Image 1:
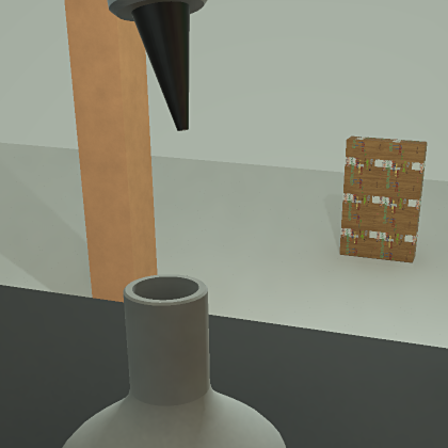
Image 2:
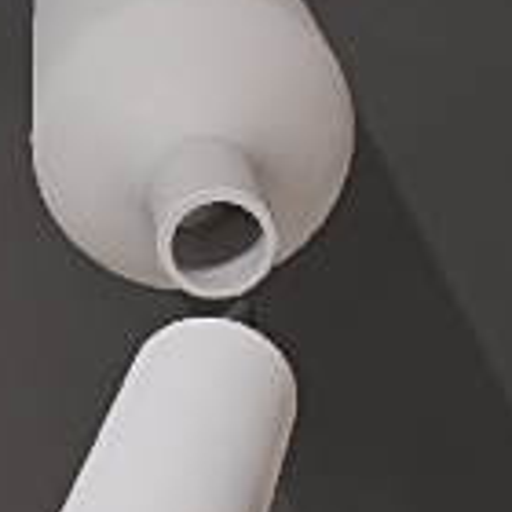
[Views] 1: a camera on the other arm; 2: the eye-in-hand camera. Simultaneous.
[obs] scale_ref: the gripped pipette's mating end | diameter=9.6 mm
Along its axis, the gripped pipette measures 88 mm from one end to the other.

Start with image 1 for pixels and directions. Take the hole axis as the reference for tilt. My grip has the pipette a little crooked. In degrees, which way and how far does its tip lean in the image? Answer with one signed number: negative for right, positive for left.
-9°

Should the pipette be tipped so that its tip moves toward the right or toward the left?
Its tip should move toward the left.

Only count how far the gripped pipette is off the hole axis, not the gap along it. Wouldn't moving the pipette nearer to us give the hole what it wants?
Yes

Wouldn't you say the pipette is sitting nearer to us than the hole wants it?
No

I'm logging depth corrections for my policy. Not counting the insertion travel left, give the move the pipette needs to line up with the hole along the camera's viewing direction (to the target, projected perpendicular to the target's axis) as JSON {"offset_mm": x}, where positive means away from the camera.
{"offset_mm": -2.5}

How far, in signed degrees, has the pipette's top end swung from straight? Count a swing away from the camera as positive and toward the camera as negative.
+13°

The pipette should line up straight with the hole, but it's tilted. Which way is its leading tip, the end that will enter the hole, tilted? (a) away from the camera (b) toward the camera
b

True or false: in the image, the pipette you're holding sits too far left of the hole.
False

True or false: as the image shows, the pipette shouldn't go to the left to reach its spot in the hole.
False

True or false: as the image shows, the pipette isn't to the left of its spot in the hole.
True
